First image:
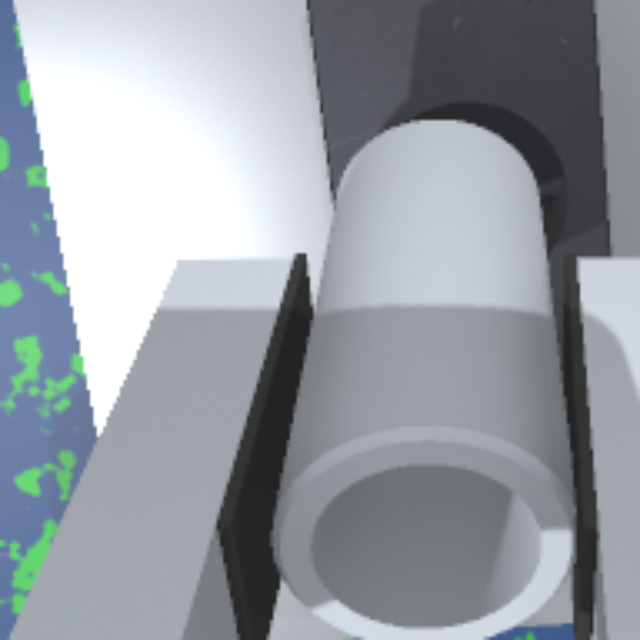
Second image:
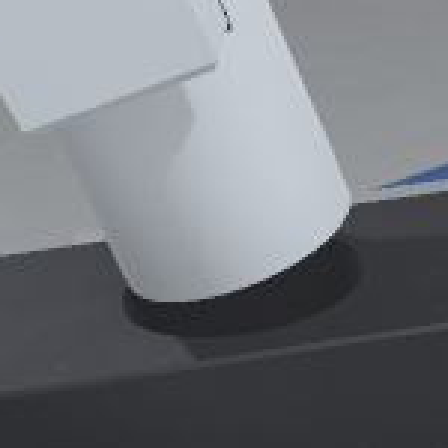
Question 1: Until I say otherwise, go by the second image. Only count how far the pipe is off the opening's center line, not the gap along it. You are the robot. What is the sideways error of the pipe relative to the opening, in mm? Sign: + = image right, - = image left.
+1 mm

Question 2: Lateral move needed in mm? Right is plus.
-1 mm

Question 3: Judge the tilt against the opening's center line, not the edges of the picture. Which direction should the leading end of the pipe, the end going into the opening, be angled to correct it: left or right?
left

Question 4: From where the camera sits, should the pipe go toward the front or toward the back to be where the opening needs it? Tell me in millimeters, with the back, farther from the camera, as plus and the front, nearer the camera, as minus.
-4 mm

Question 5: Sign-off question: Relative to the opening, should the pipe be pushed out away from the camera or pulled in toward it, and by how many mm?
In toward the camera, 4 mm
